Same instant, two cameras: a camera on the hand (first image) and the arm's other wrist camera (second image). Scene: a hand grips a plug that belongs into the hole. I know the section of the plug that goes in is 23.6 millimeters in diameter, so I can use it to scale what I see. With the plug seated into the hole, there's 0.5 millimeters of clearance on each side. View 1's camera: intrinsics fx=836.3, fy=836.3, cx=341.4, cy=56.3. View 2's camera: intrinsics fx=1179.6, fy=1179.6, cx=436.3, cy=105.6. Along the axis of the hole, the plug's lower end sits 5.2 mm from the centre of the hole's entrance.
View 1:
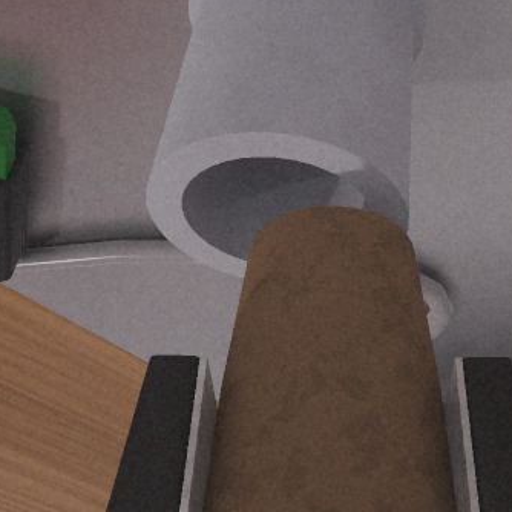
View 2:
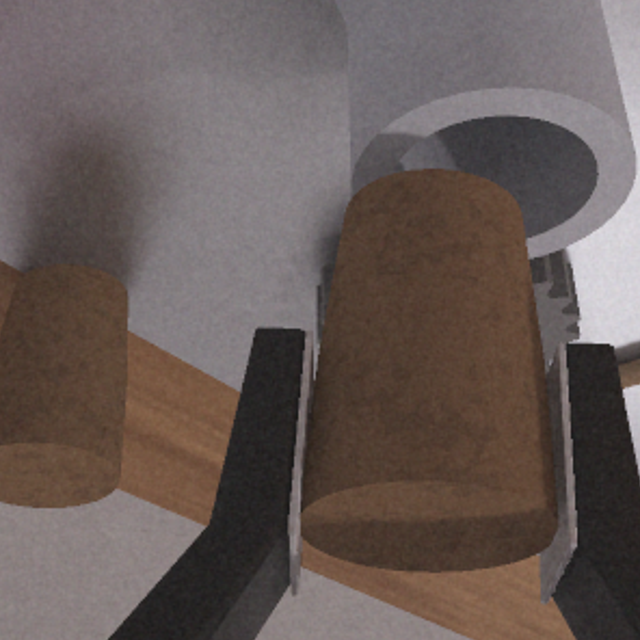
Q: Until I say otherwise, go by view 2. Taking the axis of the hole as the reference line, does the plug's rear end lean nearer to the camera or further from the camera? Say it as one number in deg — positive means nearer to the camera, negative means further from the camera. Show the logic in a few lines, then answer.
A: If it were straight, the plug would be seen about 54° from end-on
It's seen about 57° from end-on
Its rear end leans 57 - 54 = 3° further from the camera, so its leading end points nearer to the camera
Final answer: -3
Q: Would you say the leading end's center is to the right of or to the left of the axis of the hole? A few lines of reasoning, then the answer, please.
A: Leading end at [433, 220], hole at [494, 184]
Gap along the axis ≈ 5.2 mm
Pushed straight in, it lands at [430, 184]
Its miss has a component of 63.1 px to the left
Scale that way ≈ 8.55 px/mm
Offset = 63.1 / 8.55 = 7.4 mm
Final answer: Left
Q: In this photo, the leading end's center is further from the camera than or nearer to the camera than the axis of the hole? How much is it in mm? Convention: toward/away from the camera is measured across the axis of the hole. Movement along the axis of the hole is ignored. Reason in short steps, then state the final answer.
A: View 2: leading end at [433, 220], hole at [494, 184]
View 1: leading end at [332, 257], hole at [277, 216]
Let g be the gap along the axis, d the offset away from view 2's camera, and s the offset to the right in view 2
s ≈ -7.4 mm
In view 2 it looks 3.3 mm out along the axis: 0.79 g + 0.61 d + 0.02 s = 3.3
In view 1 it looks 3.9 mm out along the axis: 0.84 g - 0.53 d + 0.15 s = 3.9
Solving: g = 5.2 mm, d = -1.1 mm
Final answer: 1.1 mm nearer
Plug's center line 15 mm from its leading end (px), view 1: [331, 373]
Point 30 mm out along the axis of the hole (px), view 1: [239, 463]
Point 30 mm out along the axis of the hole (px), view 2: [523, 420]
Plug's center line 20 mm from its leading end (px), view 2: [430, 383]
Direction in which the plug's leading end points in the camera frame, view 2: [0.01, -0.78, 0.63]
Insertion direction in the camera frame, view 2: [-0.07, -0.75, 0.66]
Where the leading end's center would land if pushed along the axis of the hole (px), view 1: [335, 221]
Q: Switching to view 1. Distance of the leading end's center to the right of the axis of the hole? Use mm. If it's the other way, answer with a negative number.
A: 7.5
